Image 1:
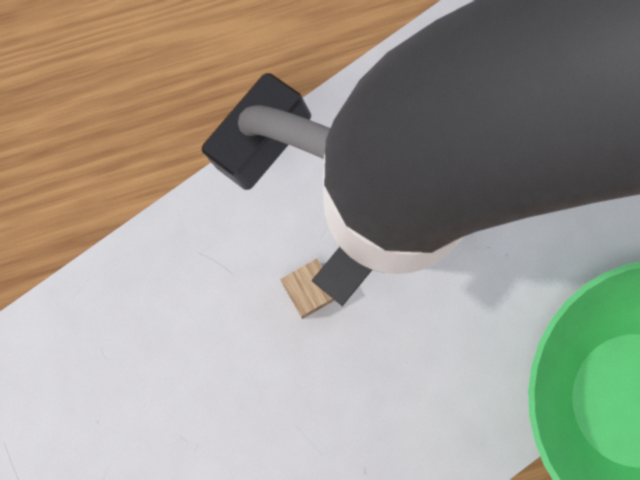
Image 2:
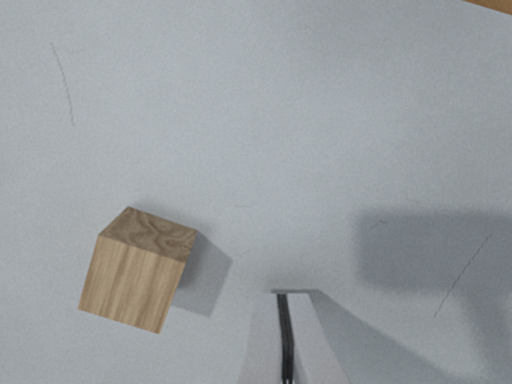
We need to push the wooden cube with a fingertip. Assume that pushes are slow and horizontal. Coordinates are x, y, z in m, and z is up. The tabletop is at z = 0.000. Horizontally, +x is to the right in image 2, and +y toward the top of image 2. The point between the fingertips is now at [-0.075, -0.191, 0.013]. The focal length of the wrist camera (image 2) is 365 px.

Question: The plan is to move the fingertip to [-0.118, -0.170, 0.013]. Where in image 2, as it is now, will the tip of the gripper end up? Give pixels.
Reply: [153, 257]

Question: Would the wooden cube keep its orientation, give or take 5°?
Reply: No.
